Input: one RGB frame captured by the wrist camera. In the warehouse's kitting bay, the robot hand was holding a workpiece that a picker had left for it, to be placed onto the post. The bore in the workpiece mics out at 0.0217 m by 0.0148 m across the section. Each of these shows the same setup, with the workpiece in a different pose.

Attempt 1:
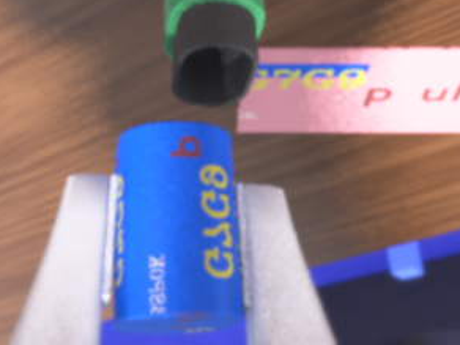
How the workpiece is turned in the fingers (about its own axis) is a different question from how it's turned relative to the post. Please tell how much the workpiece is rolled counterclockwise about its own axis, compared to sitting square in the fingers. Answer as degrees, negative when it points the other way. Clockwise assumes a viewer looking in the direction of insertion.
-0.2
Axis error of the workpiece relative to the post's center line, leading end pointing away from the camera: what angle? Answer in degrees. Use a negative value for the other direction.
-8.3
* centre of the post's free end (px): (214, 76)
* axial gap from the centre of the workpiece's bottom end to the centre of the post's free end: 12 mm

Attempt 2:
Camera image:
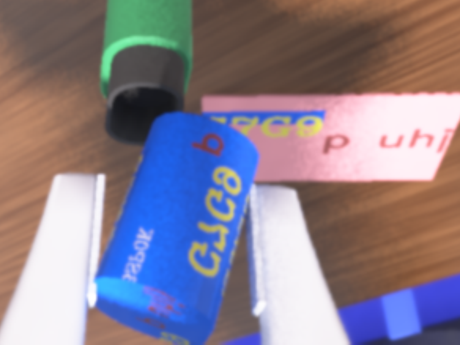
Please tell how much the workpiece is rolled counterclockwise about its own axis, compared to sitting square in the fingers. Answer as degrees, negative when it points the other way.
+1.1
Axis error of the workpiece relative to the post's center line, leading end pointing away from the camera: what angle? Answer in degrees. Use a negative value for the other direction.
-4.7
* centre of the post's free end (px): (144, 116)
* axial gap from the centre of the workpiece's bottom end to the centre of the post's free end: 11 mm

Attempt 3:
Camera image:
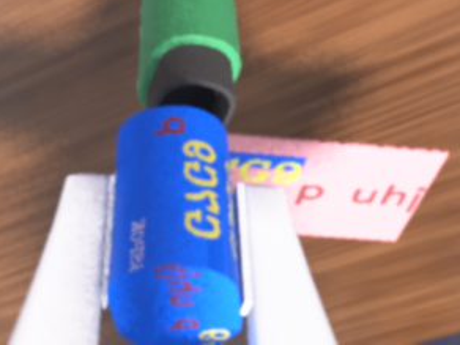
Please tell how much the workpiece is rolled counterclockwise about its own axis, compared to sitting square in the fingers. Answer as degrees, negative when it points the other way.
+13.1
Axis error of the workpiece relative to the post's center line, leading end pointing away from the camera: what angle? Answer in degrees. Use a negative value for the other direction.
0.0
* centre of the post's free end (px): (189, 119)
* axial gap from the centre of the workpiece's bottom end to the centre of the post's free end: 8 mm

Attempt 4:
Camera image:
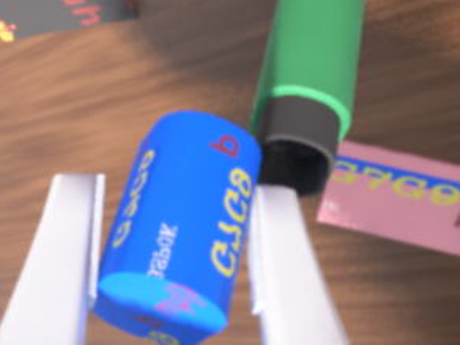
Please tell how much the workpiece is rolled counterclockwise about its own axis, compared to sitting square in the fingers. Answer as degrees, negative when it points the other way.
-13.9
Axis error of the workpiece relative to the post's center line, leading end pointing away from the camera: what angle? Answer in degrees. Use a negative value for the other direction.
+0.8
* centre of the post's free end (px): (289, 168)
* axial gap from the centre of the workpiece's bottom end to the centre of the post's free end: 7 mm

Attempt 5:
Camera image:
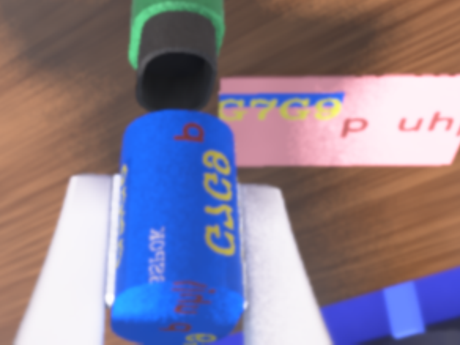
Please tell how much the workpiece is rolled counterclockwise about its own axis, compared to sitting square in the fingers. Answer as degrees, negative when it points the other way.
0.0
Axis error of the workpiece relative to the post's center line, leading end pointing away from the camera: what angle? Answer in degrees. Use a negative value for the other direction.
0.0
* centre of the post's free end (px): (175, 83)
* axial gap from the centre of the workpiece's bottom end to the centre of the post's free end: 14 mm

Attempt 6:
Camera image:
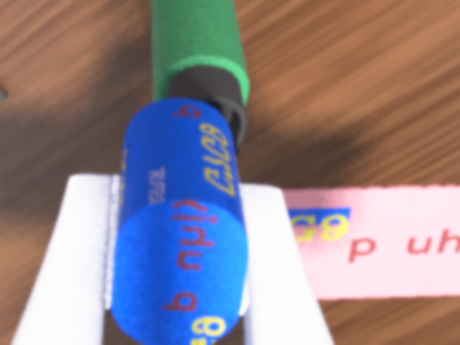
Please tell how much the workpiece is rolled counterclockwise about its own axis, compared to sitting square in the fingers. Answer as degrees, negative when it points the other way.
+1.6
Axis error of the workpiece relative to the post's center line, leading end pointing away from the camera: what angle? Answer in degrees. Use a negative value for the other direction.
+11.7
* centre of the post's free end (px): (203, 139)
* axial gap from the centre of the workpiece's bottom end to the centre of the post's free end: 8 mm

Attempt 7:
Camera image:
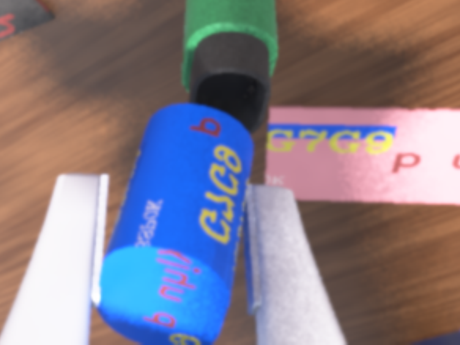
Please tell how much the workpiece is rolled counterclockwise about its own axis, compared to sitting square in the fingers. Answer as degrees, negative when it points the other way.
-1.0
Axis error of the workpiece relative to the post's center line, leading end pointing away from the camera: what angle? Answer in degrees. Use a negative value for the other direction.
+7.8
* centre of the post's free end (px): (228, 105)
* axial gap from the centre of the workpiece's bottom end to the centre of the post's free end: 11 mm

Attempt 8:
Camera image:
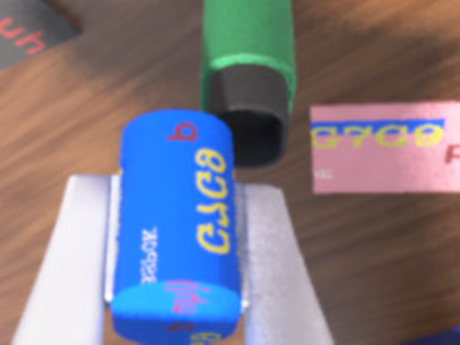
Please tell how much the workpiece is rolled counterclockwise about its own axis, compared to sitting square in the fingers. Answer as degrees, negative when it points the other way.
+5.2
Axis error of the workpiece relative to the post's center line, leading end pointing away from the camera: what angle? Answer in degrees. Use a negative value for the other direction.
+0.4
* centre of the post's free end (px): (246, 138)
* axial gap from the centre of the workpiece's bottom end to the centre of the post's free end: 5 mm
